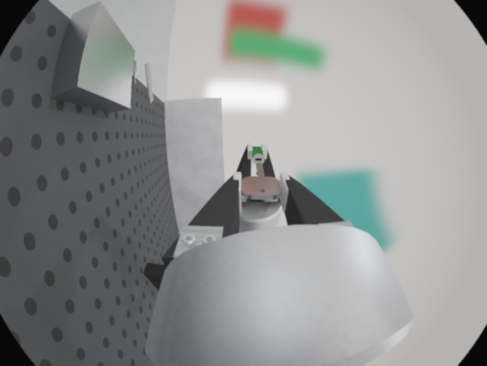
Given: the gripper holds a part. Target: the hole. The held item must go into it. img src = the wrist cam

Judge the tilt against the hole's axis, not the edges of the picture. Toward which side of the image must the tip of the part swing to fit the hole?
Left

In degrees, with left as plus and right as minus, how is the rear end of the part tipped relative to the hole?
+3°

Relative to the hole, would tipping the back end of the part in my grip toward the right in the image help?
Yes
